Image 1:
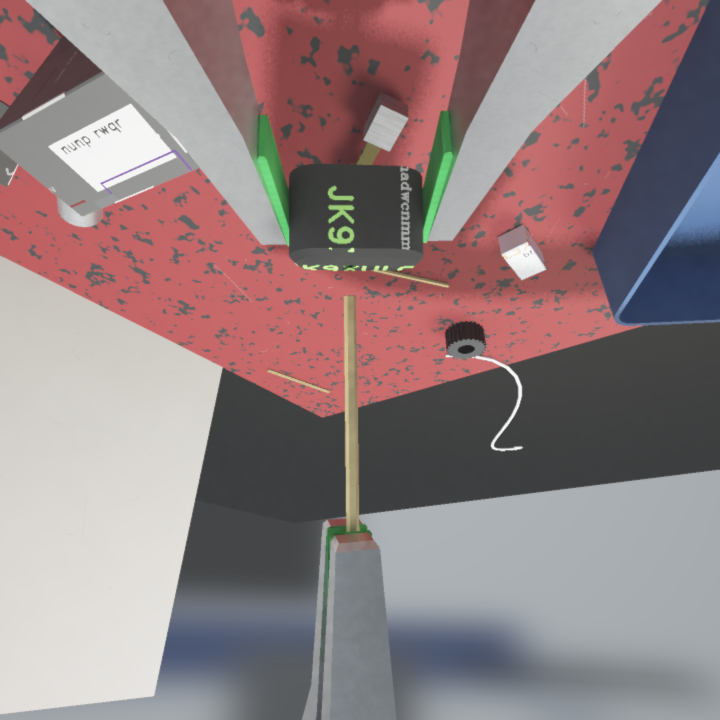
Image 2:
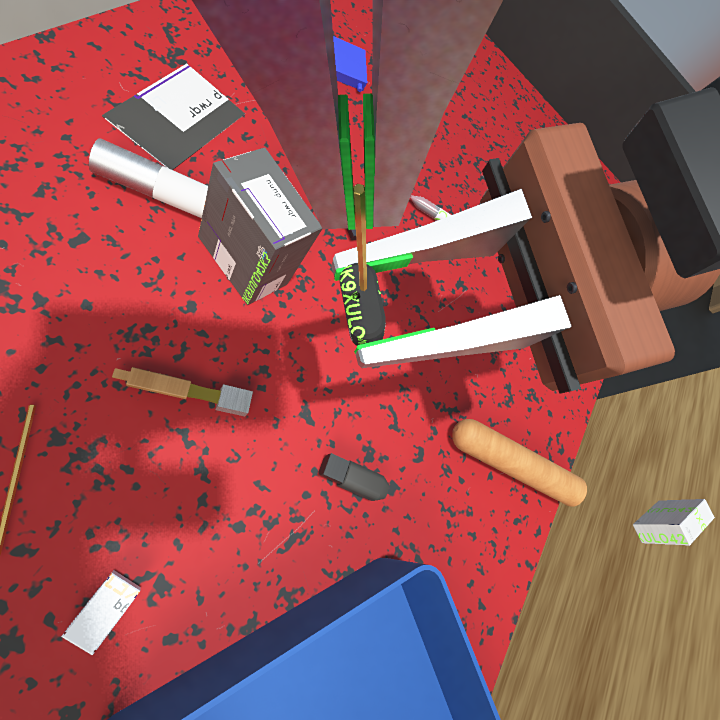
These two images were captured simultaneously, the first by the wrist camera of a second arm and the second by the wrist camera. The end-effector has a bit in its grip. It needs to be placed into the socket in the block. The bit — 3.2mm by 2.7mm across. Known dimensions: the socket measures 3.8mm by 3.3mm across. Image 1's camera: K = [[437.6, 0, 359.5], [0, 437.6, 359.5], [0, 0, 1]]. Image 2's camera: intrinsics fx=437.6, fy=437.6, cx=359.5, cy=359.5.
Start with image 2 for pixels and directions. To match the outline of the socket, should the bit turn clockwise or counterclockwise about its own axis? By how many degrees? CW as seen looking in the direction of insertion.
Hard to tell from this view: somewhere between 5.0° clockwise and 26.0° counterclockwise. I'd look again from closer, or from another side.
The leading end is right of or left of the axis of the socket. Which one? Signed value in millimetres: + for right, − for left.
3.1
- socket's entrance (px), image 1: [349, 266]
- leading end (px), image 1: [350, 295]
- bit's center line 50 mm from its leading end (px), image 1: [352, 498]
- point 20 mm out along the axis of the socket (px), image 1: [349, 343]
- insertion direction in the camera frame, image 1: [-0.01, -1.00, 0.04]
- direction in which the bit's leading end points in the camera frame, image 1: [-0.01, -1.00, 0.04]
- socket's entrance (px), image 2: [356, 295]
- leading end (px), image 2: [363, 287]
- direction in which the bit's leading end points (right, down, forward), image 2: [0.02, 0.17, 0.98]
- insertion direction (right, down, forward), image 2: [0.02, 0.18, 0.98]
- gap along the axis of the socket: 8.2 mm
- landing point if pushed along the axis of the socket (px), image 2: [363, 294]
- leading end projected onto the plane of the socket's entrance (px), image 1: [349, 263]
